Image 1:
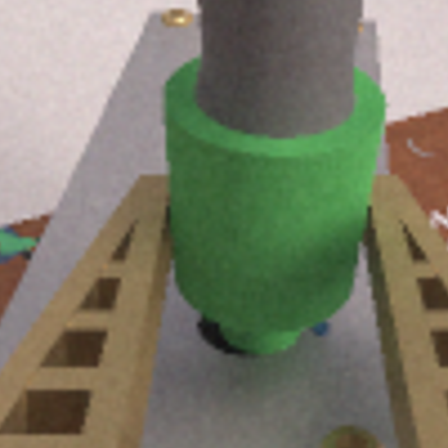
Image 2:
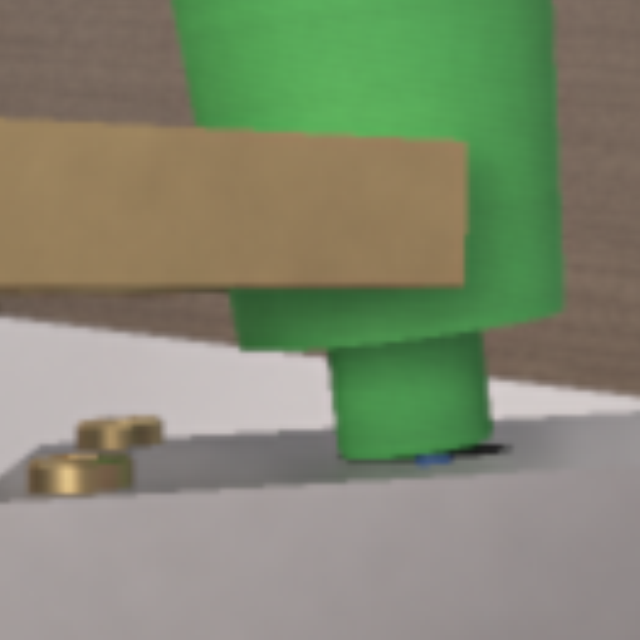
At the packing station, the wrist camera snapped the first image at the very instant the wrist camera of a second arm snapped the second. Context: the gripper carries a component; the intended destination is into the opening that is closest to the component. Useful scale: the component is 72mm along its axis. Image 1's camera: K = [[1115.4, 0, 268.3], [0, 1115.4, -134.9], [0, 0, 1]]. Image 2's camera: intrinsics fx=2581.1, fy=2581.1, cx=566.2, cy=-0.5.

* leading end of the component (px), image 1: [260, 325]
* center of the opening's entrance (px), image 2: [425, 452]
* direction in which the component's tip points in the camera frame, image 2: [0.12, 0.99, -0.05]
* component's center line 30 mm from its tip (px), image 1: [276, 67]
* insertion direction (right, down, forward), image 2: [0.05, 0.99, -0.09]
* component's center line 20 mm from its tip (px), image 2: [376, 96]
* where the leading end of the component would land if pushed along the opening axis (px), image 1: [260, 329]
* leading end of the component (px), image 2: [416, 446]
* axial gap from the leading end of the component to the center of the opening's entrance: 0.5 mm
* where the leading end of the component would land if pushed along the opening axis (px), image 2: [417, 455]
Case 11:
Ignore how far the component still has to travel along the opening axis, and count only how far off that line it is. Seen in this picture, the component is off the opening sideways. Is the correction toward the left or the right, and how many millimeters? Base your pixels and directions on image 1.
Toward the left, 1.6 mm
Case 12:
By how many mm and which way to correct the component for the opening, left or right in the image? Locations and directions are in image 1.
1.6 mm left
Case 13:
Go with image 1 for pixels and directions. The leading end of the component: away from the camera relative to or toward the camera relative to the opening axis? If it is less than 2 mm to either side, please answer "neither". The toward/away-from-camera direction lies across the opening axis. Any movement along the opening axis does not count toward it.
neither
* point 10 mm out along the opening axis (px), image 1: [247, 239]
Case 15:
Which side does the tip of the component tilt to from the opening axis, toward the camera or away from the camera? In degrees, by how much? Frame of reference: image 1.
away, 4.4 degrees
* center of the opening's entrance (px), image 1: [245, 324]
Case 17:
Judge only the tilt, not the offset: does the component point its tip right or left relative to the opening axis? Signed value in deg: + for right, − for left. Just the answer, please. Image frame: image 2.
4.2
